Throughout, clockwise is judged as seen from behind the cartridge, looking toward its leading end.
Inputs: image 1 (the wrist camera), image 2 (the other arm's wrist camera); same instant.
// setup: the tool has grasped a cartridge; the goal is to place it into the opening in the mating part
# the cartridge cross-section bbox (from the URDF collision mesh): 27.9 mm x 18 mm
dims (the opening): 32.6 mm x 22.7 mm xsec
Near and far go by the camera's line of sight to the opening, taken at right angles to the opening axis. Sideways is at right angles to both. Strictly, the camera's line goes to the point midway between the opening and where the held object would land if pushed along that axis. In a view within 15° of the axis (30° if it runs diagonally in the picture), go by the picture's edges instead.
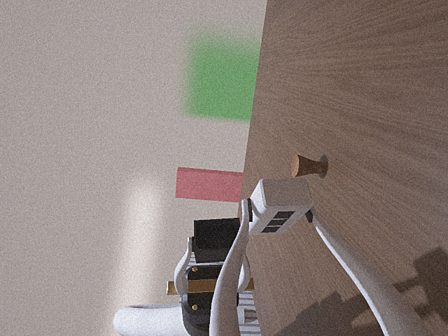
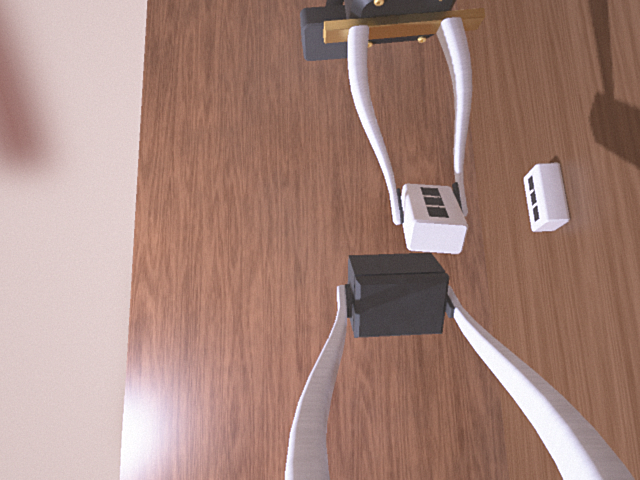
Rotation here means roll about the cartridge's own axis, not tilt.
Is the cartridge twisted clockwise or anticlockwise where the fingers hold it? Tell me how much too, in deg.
6 degrees anticlockwise
